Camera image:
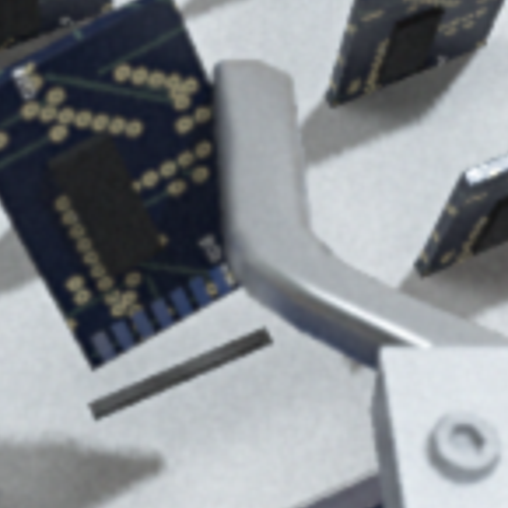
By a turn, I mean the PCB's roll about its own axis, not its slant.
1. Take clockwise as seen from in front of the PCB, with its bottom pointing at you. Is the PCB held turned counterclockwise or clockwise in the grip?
Clockwise
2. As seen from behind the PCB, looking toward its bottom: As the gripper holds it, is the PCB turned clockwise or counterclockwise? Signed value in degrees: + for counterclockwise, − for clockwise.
20
